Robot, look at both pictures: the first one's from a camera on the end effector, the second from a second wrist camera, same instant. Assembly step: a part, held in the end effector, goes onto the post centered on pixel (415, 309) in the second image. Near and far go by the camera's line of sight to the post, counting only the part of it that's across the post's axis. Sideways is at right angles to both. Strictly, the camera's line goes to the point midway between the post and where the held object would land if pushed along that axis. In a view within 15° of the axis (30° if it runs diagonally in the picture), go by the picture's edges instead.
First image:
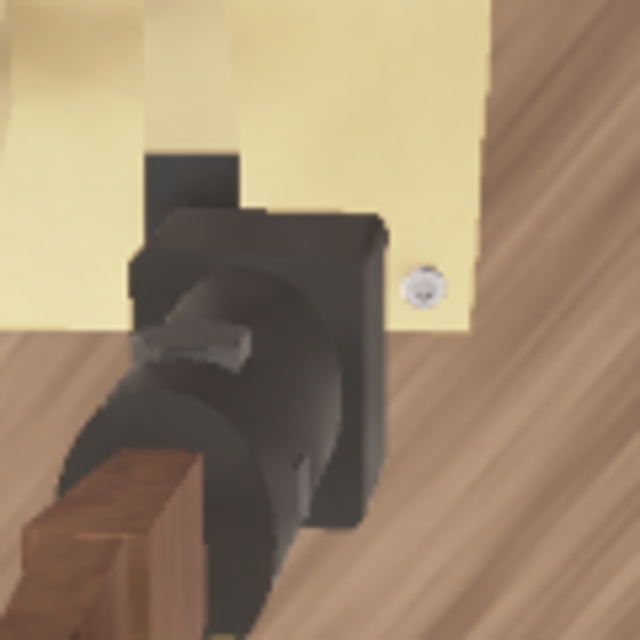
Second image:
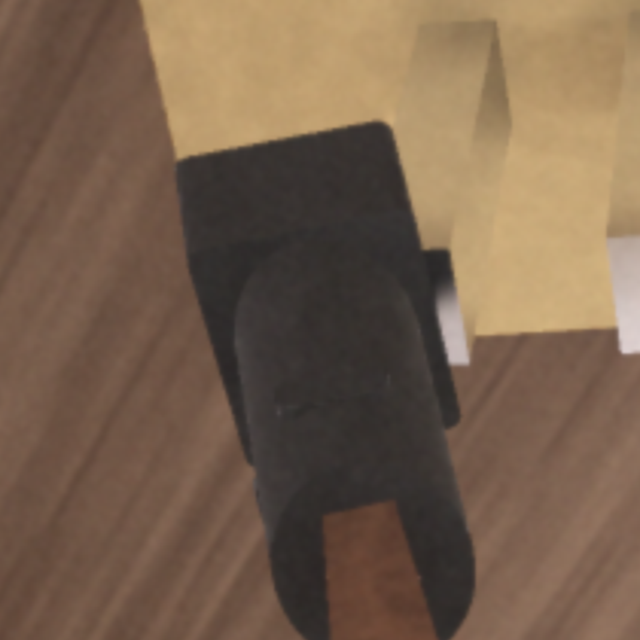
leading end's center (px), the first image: (279, 338)
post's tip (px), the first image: (192, 219)
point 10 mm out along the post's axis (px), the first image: (195, 263)
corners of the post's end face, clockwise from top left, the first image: (144, 150), (241, 151), (239, 285), (145, 285)
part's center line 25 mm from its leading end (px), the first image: (221, 437)
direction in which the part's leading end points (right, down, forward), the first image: [0.13, -0.38, 0.92]
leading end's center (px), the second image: (310, 247)
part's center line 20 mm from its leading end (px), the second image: (336, 381)
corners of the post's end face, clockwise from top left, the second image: (359, 253), (449, 247), (469, 363), (382, 369)
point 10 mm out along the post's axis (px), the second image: (403, 366)
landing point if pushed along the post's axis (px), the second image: (316, 224)
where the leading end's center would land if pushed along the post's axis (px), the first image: (277, 319)
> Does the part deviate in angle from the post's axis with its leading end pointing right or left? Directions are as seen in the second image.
left
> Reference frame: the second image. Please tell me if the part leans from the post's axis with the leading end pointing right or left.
left
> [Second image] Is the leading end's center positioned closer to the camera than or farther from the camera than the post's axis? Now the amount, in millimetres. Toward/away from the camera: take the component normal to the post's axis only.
5.3 mm closer
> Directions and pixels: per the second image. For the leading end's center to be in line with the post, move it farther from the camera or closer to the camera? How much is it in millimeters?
5.3 mm farther
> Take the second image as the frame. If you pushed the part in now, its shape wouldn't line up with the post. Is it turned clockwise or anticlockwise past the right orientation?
It's turned anticlockwise past it.
